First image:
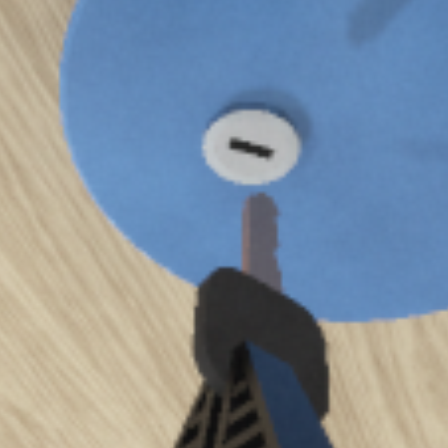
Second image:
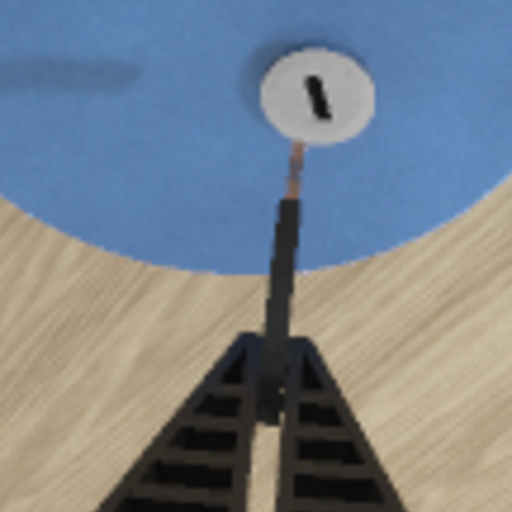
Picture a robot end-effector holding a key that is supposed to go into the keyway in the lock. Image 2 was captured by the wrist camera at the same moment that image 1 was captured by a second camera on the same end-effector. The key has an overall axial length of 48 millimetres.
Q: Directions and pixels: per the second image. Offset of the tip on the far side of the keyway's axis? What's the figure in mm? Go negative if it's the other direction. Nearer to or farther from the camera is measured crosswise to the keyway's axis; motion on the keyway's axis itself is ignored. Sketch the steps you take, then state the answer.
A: The second image: tip at (298, 147), keyway at (317, 98)
The first image: tip at (264, 198), keyway at (251, 148)
Let g be the gap along the axis, d the offset away from the second image's camera, and s the offset to the right in the second image
s ≈ -2.3 mm
In the second image it looks 7.6 mm out along the axis: 0.56 g + 0.83 d + 0.01 s = 7.6
In the first image it looks 9.1 mm out along the axis: 0.62 g - 0.48 d + 0.62 s = 9.1
Solving: g = 15.8 mm, d = -1.5 mm
Final answer: -1.5

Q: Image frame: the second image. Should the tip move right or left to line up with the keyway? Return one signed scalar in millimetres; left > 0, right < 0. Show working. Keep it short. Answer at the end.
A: Tip at (298, 147), keyway at (317, 98)
Gap along the axis ≈ 15.7 mm
Pushed straight in, it lands at (304, 89)
Its miss has a component of 14.1 px left
Scale that way ≈ 6.17 px/mm
Offset = 14.1 / 6.17 = 2.3 mm
Final answer: -2.3
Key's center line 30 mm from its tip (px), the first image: (263, 321)
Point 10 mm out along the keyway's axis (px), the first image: (250, 181)
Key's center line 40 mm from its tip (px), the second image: (276, 337)
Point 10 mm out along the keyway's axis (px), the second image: (314, 134)
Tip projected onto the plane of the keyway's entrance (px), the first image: (264, 145)
